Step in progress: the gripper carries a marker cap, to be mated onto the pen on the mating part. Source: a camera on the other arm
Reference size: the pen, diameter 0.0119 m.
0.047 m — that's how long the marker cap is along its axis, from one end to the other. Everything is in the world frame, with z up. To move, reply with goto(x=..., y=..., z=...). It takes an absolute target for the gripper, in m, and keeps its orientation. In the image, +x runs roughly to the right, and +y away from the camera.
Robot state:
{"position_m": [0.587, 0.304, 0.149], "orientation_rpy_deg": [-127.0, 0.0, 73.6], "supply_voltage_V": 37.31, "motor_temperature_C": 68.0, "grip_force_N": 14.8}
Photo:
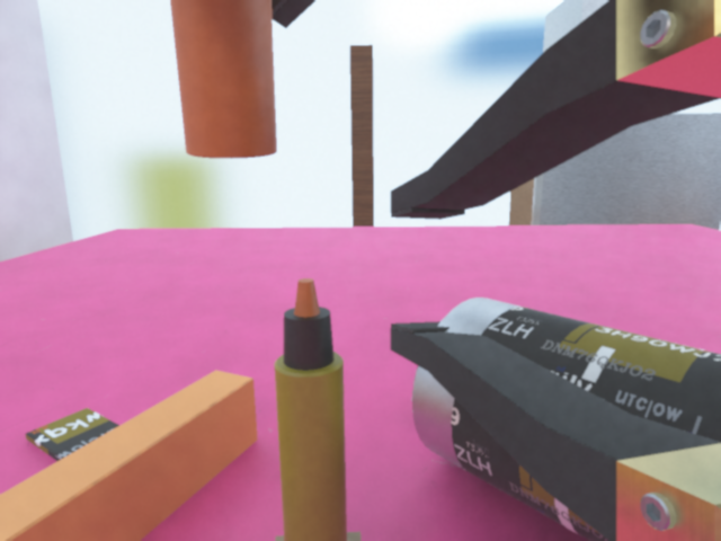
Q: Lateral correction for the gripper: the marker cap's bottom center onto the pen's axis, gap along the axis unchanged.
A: goto(x=0.600, y=0.312, z=0.149)
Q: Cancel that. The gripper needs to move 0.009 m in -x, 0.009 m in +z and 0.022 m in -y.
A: goto(x=0.578, y=0.282, z=0.158)
